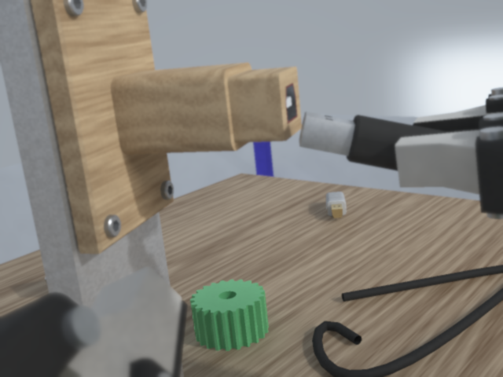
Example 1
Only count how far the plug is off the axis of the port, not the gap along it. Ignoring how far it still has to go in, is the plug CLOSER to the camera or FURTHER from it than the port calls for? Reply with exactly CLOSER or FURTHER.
CLOSER

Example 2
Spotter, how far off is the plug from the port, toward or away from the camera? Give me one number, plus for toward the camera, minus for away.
+6.2 mm

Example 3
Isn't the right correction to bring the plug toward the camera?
No

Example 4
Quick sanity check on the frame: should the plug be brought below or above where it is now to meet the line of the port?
Above

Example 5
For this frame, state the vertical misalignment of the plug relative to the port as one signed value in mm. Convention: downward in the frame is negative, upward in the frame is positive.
-6.3 mm

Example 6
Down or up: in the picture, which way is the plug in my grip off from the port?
down

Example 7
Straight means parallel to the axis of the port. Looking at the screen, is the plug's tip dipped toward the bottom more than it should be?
No

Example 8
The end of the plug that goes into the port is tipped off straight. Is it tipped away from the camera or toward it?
toward

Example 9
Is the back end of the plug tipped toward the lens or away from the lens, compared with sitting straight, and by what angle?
Away from the lens, 17°

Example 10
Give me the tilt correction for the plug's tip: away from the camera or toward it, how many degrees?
Away from the camera, 17°
